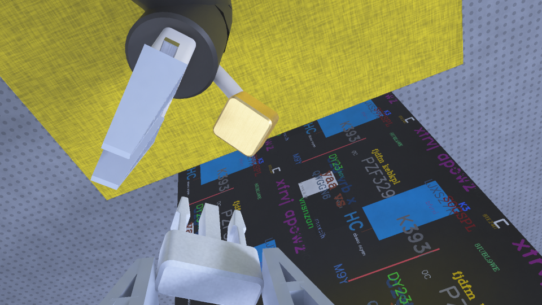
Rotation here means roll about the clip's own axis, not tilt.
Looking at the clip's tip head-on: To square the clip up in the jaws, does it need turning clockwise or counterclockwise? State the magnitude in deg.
clockwise, 19 deg
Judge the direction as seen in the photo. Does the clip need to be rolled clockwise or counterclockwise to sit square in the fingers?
counterclockwise
